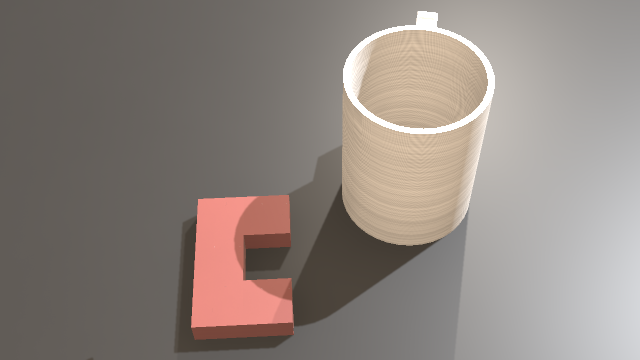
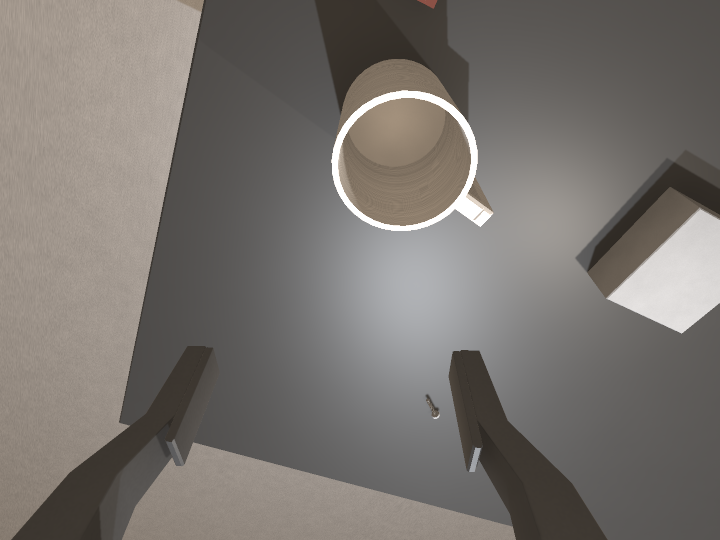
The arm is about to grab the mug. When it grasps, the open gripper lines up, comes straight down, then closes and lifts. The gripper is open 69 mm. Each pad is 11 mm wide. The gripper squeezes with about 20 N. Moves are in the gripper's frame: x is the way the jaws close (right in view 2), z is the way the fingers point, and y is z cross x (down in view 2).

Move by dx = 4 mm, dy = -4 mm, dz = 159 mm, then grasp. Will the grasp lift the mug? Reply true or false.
true

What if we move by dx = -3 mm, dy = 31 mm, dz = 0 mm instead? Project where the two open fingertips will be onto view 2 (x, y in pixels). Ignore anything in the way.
[226, 424] and [431, 427]

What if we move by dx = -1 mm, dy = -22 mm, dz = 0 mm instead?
[198, 299] and [457, 303]
